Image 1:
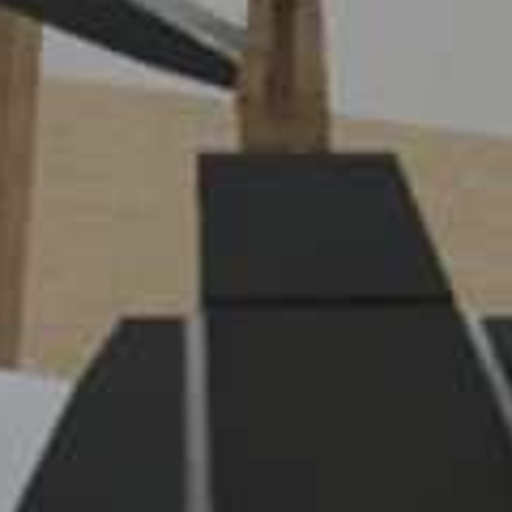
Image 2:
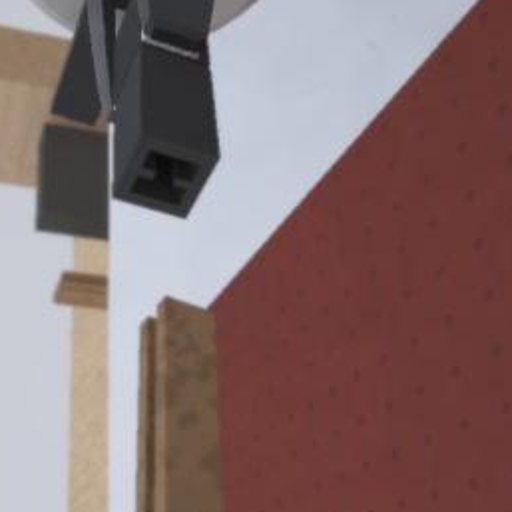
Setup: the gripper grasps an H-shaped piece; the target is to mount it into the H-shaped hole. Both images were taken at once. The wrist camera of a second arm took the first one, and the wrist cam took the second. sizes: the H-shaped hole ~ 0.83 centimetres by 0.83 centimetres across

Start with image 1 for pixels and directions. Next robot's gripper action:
Swing the H-shaped piece's rear end 4° left, pivoting on its tip. Roll it 6° counterclockwise, as seen from its rear end. Shift the H-shaped piece 0.7 mm left and 1.5 mm to the near side. Then slide it straight in.
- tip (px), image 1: [283, 136]
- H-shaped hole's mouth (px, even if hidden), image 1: [295, 245]
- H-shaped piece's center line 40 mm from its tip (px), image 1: [287, 20]
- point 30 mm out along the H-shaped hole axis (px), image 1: [269, 111]
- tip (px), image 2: [176, 318]
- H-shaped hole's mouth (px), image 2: [164, 178]
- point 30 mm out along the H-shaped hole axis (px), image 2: [170, 328]
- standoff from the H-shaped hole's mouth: 27.1 mm
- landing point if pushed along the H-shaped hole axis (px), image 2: [170, 186]
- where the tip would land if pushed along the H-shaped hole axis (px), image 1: [310, 264]
